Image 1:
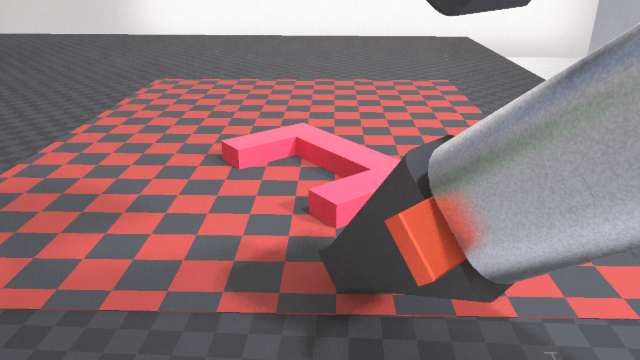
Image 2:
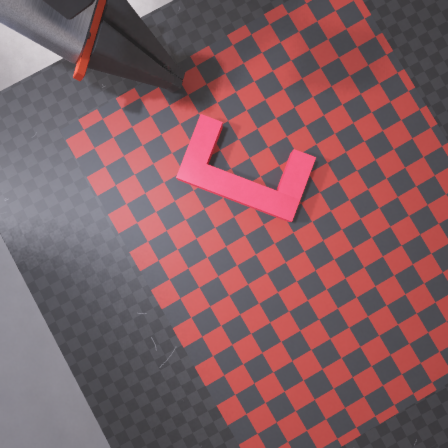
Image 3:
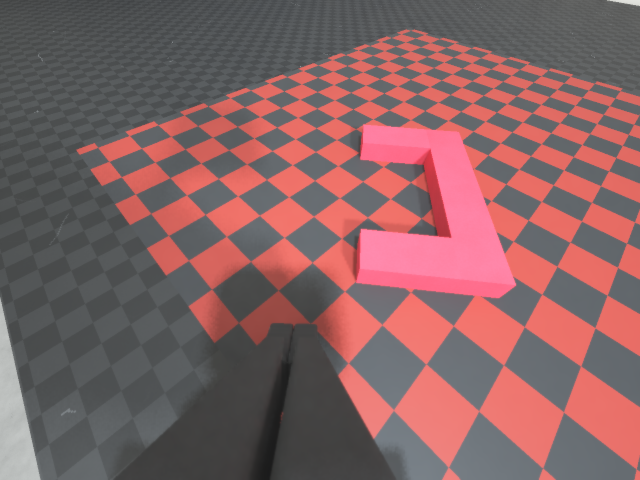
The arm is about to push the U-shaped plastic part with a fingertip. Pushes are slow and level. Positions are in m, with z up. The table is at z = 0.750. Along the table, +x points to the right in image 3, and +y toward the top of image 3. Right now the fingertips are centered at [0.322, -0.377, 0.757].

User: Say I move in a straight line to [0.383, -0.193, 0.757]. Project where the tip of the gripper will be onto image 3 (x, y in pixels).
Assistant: [380, 114]

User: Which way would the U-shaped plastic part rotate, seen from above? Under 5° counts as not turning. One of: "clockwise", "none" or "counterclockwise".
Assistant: clockwise

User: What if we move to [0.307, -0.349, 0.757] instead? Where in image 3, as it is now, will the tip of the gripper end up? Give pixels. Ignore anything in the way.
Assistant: [266, 282]
